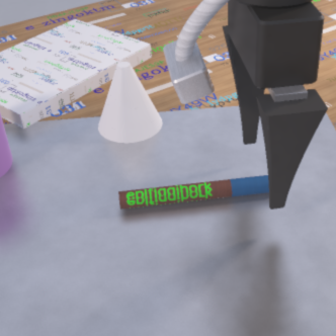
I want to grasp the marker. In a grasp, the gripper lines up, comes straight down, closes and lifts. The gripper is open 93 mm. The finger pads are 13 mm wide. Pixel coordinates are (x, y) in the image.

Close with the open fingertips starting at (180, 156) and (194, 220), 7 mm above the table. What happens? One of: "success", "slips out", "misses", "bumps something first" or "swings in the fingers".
success
